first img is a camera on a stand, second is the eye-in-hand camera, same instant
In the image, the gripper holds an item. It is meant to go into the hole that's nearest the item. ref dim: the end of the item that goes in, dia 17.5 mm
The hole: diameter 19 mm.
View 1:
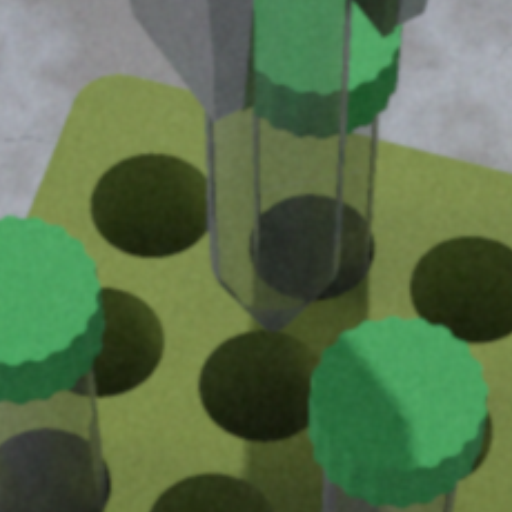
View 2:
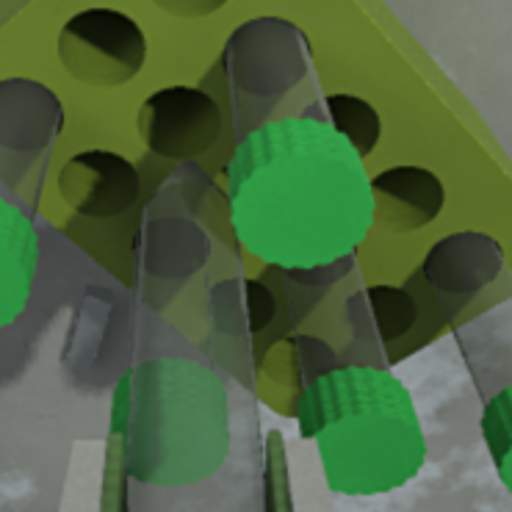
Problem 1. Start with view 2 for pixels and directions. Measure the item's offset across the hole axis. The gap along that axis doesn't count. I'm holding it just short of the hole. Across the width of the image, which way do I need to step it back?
To the left.
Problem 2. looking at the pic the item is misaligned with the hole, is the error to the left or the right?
to the right
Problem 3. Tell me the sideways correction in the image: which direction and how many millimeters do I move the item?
Left, 1.8 mm
